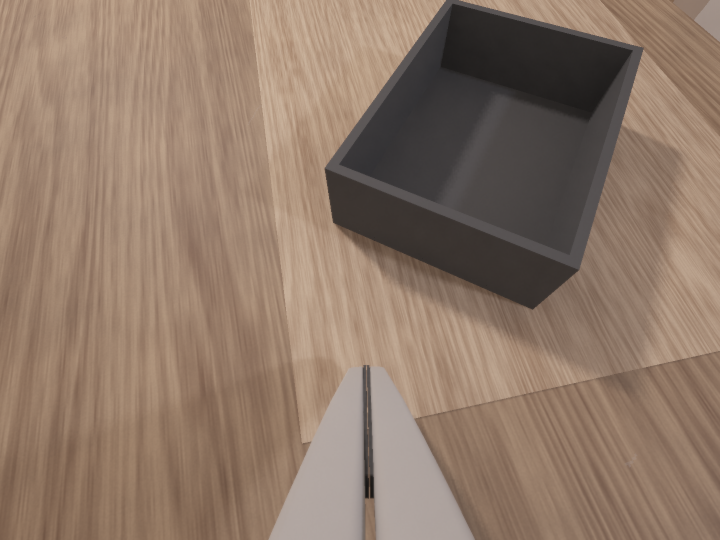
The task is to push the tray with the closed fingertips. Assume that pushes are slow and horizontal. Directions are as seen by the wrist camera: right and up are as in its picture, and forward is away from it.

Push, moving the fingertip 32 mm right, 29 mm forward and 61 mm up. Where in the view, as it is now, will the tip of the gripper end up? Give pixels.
(439, 212)

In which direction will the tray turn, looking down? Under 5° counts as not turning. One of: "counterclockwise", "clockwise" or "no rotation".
no rotation

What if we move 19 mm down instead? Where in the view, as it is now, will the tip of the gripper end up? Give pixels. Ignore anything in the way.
(366, 430)

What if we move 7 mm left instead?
(347, 374)
